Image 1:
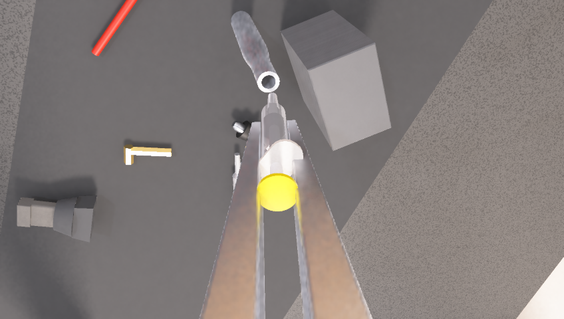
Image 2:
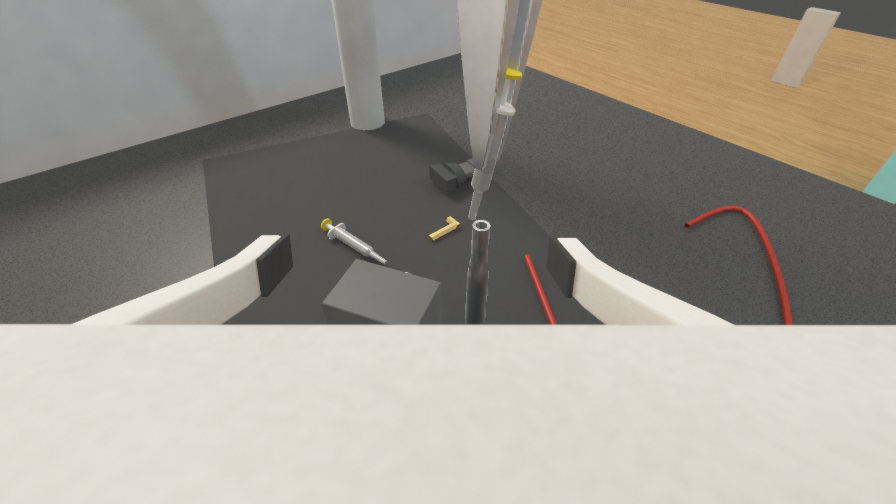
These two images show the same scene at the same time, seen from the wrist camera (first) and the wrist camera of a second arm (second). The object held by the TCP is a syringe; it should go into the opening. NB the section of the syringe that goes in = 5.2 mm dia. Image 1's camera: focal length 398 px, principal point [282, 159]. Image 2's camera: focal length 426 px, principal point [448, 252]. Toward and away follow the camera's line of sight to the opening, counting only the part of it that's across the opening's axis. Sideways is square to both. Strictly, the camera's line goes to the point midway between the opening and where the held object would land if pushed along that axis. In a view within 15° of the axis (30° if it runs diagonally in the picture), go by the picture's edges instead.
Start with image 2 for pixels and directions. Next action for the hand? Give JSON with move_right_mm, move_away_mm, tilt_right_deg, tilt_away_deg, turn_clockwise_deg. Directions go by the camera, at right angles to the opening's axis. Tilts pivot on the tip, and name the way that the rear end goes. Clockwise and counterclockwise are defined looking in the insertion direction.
{"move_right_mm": 5.7, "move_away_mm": -2.5, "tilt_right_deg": -10, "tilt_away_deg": -5, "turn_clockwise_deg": 0}
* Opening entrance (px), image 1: [268, 82]
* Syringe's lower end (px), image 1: [272, 96]
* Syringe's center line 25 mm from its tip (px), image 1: [273, 117]
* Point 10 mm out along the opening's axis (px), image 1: [272, 90]
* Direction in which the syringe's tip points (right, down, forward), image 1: [-0.04, -0.47, 0.88]
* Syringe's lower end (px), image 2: [471, 217]
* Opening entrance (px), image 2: [481, 225]
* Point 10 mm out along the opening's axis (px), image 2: [482, 211]
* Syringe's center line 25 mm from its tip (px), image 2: [481, 179]
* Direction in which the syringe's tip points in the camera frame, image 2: [-0.17, 0.76, 0.62]
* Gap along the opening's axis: 3.1 mm
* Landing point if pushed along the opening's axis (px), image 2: [471, 222]
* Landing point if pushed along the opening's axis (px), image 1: [271, 94]
